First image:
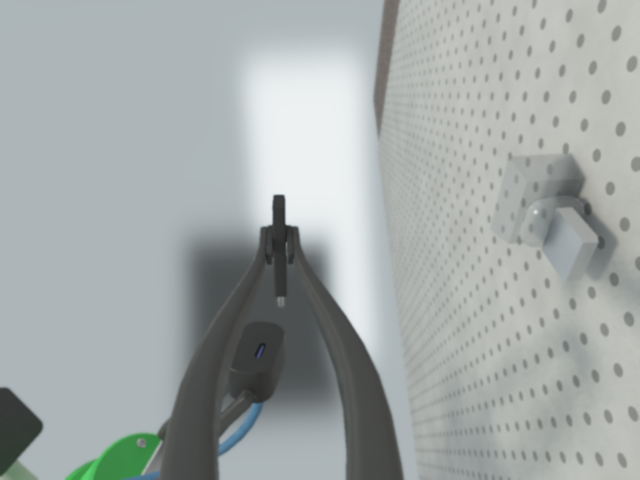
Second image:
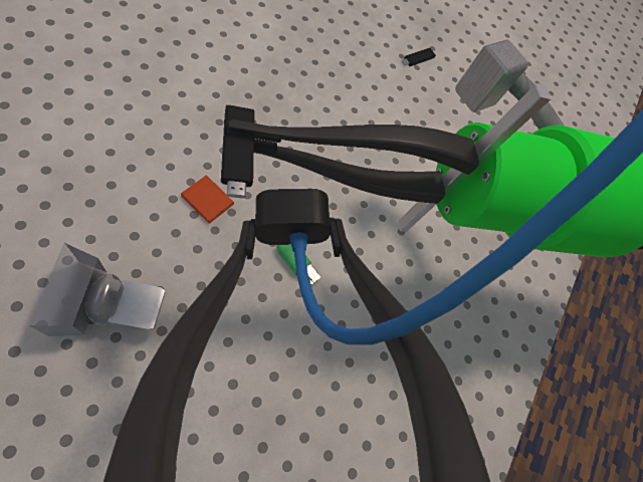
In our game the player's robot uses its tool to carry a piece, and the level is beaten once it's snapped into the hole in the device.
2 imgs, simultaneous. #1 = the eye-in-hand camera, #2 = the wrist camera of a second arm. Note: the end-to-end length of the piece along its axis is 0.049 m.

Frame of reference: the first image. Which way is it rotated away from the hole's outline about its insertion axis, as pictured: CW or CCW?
CCW
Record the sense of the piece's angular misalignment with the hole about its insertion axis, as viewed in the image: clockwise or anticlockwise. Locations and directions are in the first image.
anticlockwise
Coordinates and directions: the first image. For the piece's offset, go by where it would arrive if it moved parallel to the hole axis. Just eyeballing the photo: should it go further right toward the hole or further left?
It should go further left.
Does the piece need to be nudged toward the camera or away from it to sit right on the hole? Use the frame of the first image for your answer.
Toward it
